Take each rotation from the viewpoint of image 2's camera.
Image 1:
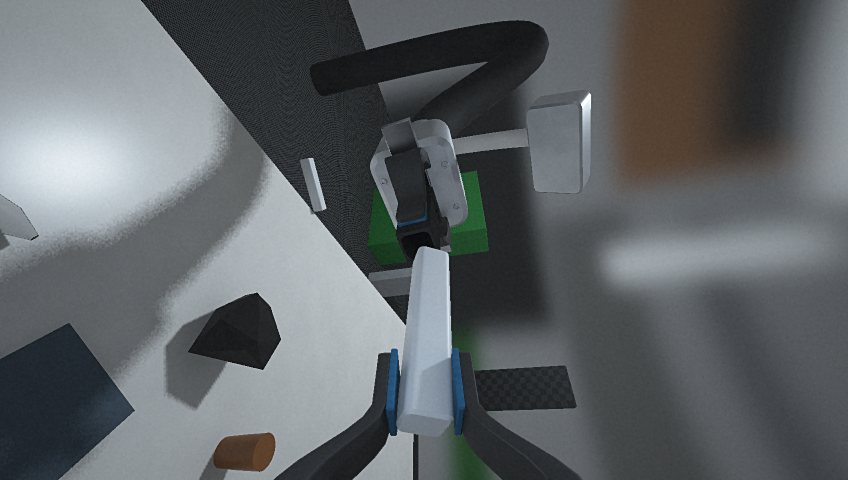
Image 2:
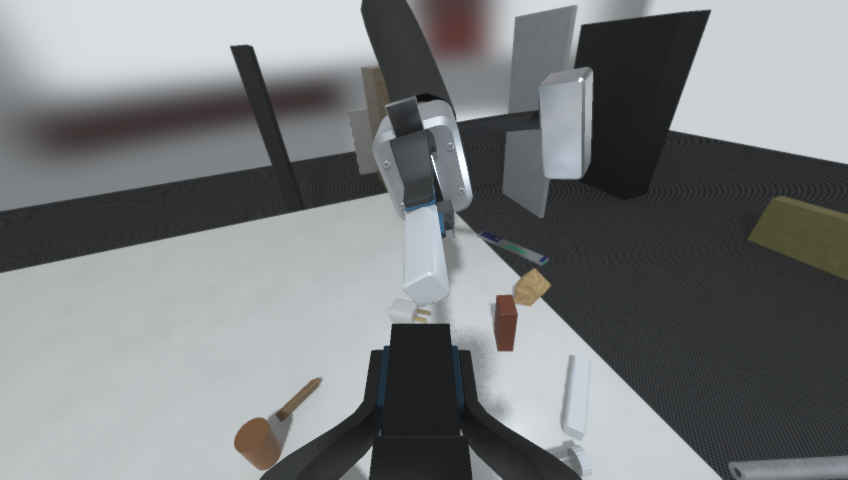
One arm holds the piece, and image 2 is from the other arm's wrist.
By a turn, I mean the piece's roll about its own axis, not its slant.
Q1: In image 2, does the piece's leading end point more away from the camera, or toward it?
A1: Toward

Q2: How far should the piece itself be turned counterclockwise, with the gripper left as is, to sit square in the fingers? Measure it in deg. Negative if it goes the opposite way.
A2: -17

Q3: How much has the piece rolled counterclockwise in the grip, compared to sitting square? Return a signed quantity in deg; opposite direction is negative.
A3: 17
